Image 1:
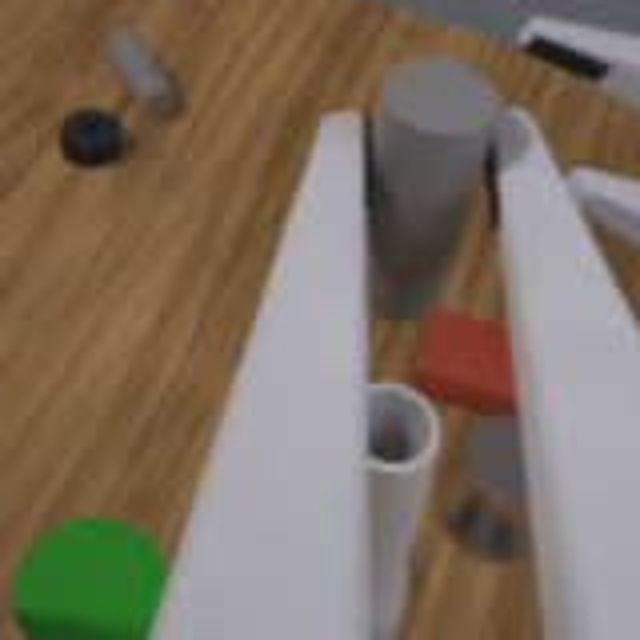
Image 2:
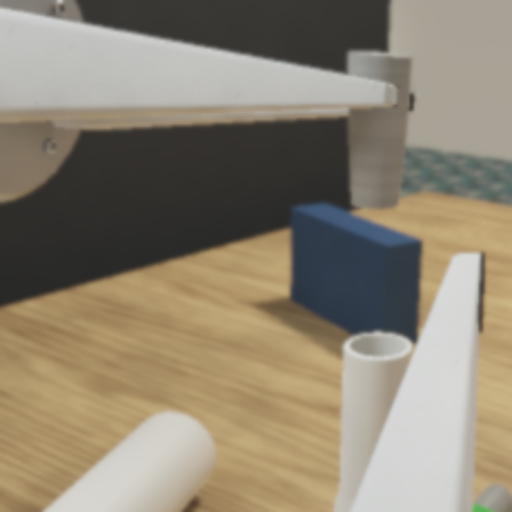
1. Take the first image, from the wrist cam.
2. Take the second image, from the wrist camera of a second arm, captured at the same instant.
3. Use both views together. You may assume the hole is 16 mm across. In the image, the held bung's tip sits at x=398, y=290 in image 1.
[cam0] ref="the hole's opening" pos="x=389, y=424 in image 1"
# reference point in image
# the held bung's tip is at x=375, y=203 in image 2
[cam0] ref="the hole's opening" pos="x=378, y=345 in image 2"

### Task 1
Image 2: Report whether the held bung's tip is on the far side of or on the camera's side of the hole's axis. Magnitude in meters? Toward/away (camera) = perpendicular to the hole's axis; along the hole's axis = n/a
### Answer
Far side, 0.0050 m

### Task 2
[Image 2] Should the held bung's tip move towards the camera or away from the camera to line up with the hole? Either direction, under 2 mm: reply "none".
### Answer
Towards

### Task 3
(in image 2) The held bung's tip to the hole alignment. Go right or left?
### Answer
Right

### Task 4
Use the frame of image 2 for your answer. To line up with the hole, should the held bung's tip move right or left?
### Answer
Right
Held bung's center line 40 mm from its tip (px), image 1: x=439, y=97
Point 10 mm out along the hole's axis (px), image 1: x=397, y=389
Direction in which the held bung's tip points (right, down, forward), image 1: [-0.11, 0.81, 0.57]
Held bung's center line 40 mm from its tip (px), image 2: x=380, y=56
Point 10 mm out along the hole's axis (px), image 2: x=379, y=310
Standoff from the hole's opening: 0.0389 m
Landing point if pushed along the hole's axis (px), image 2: x=370, y=338
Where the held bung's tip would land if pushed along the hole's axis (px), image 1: x=366, y=440

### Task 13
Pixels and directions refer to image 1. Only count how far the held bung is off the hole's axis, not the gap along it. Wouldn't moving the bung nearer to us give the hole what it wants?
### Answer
No

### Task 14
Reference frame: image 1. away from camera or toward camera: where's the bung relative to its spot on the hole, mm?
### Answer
toward camera, 4.4 mm
